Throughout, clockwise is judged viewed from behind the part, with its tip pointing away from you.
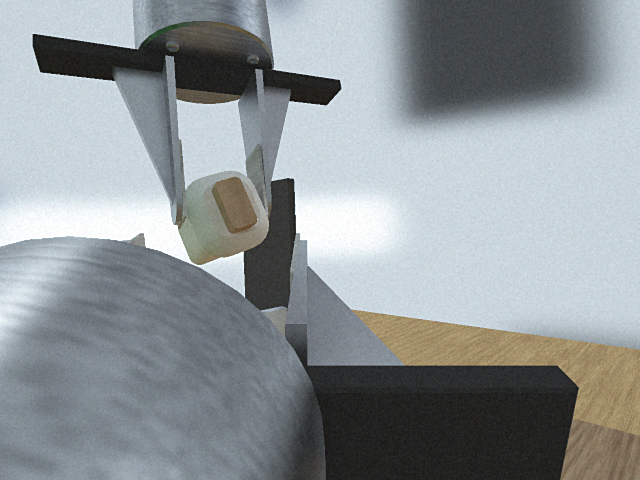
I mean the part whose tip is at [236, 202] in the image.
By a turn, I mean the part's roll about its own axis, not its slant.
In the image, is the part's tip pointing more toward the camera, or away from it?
toward
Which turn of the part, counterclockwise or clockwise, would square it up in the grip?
counterclockwise
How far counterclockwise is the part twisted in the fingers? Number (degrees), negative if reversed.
-17
